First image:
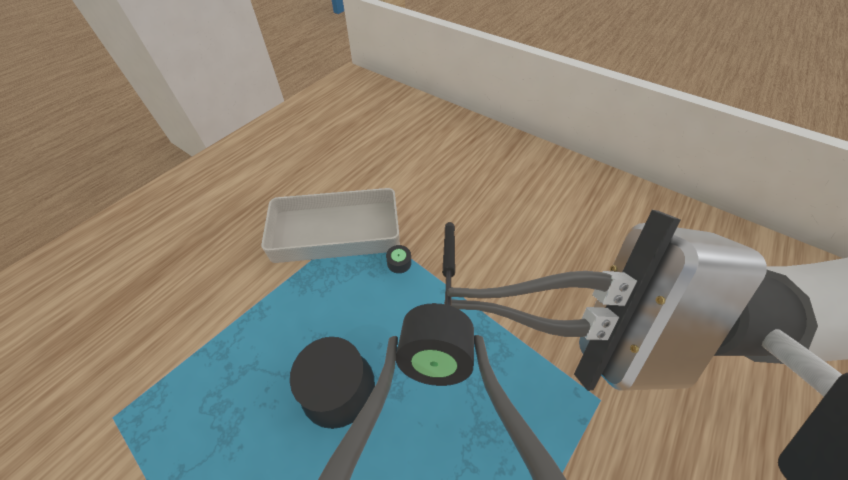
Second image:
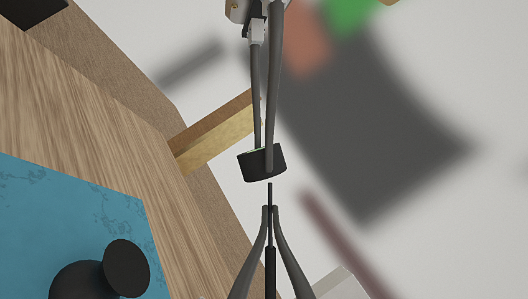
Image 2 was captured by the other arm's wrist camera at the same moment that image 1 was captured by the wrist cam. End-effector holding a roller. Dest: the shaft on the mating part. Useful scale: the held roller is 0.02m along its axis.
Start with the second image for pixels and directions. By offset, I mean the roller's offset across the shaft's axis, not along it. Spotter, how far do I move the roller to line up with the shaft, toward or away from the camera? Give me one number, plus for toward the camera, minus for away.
+4 mm
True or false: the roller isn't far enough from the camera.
False
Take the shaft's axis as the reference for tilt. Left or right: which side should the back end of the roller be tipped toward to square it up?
Right
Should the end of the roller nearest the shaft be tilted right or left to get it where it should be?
left
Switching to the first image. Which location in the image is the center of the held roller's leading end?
(438, 326)
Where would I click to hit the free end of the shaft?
(447, 316)
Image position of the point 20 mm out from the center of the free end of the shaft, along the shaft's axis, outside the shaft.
(447, 343)
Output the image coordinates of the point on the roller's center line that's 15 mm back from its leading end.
(435, 354)
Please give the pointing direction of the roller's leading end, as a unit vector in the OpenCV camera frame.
[0.14, -0.60, 0.79]
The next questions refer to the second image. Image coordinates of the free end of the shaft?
(269, 183)
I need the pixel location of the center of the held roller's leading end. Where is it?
(265, 174)
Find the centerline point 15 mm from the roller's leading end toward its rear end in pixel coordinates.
(260, 155)
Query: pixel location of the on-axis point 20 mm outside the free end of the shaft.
(269, 155)
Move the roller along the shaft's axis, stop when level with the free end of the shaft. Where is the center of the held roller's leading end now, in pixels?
(265, 181)
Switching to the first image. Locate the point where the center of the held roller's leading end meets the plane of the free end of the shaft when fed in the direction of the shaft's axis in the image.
(438, 320)
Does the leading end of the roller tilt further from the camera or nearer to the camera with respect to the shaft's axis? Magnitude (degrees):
nearer, 16 degrees
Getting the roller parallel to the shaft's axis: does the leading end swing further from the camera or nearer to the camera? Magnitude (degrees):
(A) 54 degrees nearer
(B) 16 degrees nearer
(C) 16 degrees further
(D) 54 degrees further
C
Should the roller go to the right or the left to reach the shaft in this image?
The right
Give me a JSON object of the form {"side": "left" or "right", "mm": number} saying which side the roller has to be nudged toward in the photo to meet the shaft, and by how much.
{"side": "right", "mm": 4}
